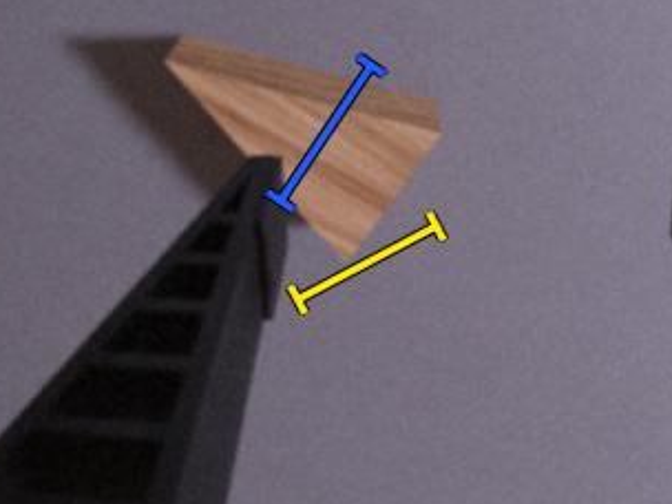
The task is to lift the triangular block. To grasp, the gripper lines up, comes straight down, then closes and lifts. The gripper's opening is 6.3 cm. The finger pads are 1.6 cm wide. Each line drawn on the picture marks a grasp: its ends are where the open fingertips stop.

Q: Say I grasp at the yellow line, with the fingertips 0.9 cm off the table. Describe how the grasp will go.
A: The fingers miss it, and close on air.
